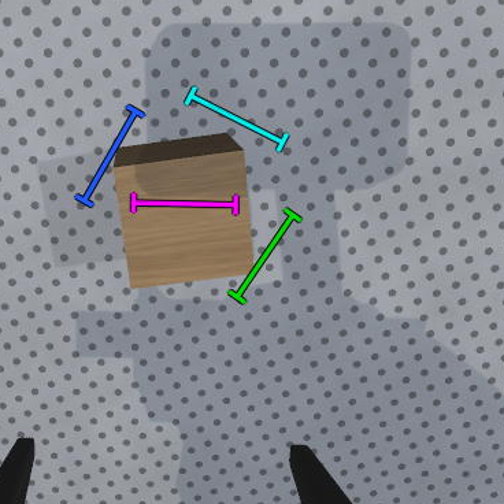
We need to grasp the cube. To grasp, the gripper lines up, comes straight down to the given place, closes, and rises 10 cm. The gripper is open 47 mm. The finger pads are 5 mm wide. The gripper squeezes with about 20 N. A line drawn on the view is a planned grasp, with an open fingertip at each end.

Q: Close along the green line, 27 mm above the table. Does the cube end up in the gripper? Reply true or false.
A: false
